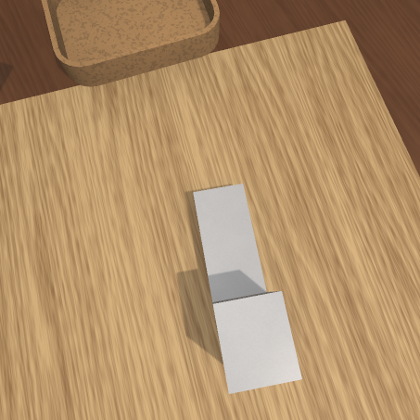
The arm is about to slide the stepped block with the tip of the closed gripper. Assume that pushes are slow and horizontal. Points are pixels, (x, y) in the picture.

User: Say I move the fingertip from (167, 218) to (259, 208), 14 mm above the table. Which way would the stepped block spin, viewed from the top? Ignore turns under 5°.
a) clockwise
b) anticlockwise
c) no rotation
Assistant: a
